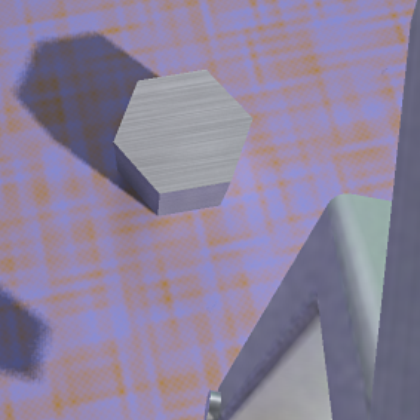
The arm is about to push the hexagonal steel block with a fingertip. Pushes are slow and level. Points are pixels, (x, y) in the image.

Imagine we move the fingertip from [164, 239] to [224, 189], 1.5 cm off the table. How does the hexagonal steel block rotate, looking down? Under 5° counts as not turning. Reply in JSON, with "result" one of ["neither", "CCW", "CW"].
{"result": "CCW"}
